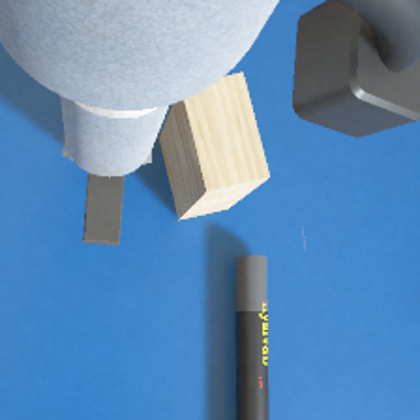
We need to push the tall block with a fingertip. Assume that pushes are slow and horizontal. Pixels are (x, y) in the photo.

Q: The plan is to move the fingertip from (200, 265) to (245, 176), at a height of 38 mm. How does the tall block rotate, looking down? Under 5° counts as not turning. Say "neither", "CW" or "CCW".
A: CCW
